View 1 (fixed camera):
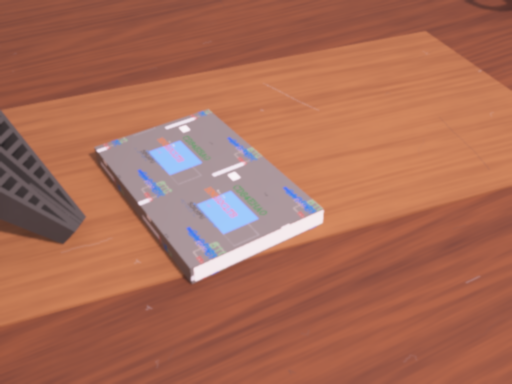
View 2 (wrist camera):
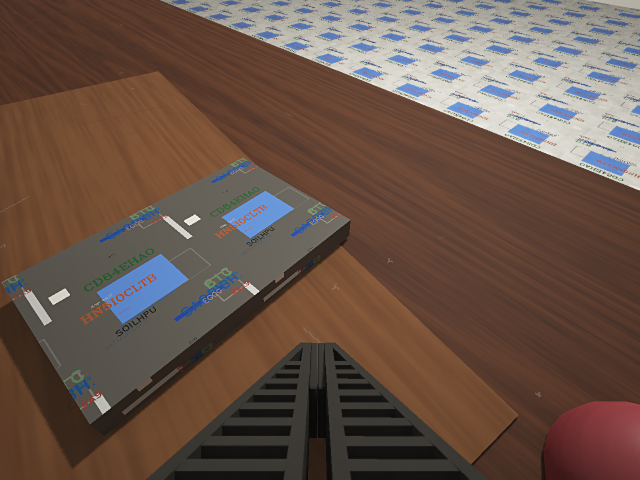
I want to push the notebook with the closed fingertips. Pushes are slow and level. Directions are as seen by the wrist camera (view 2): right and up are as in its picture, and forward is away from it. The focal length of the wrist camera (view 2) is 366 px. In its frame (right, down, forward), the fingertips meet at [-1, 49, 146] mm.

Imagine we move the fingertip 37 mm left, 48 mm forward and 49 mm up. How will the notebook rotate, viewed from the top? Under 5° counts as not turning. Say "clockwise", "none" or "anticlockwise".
anticlockwise
